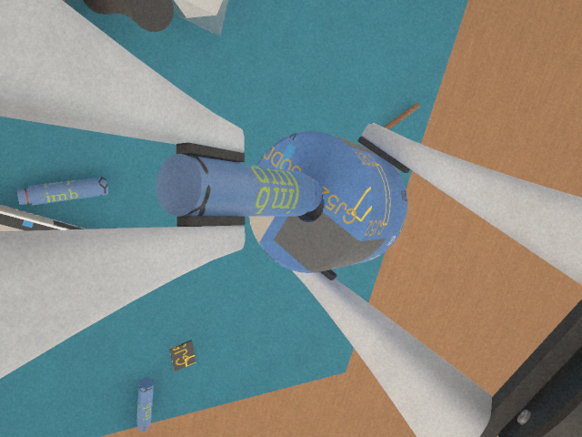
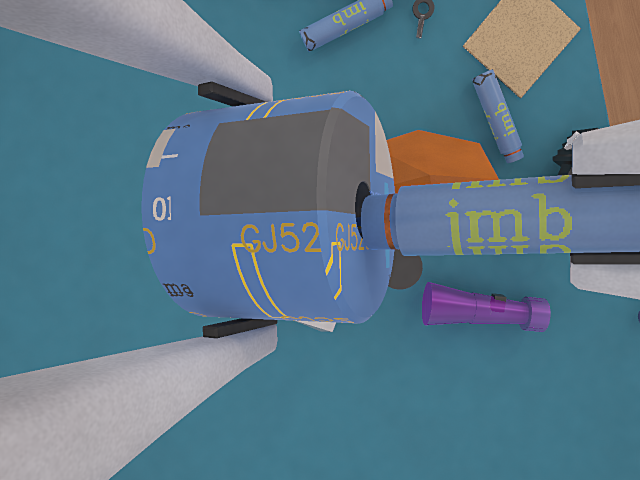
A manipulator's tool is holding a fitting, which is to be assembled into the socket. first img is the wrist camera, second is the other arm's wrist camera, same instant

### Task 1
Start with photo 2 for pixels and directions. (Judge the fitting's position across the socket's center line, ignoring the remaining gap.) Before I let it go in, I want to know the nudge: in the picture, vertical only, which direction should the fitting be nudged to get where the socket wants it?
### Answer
Up
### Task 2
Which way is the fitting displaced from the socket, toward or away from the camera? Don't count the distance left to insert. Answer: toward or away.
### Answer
away
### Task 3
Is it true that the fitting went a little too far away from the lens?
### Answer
Yes
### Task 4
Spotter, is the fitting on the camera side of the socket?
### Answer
No
